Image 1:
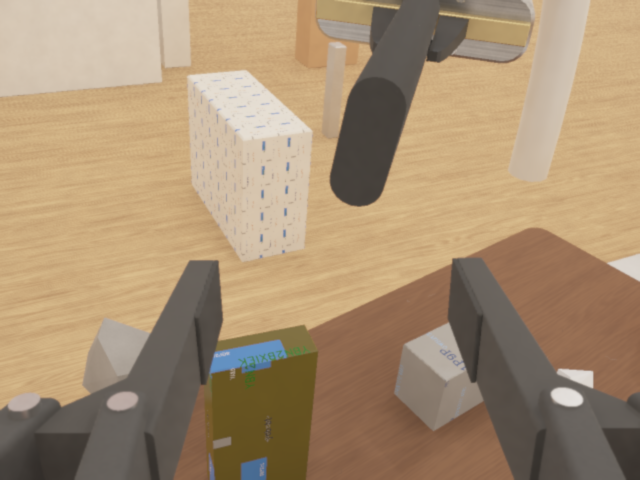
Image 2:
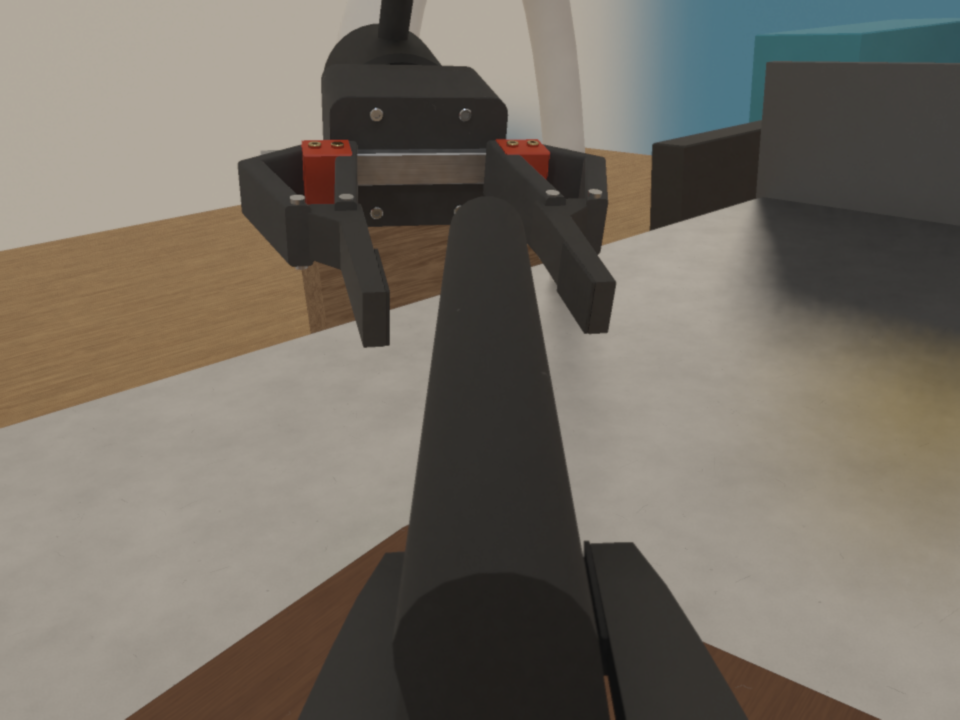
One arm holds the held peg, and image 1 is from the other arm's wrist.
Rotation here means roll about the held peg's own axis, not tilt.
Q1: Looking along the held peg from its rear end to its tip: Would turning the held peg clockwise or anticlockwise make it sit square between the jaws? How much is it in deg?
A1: 7° clockwise

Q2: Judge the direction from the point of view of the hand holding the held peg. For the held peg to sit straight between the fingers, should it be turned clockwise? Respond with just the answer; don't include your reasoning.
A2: yes

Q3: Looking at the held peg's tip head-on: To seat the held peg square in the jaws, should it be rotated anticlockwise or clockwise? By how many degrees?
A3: 7° anticlockwise
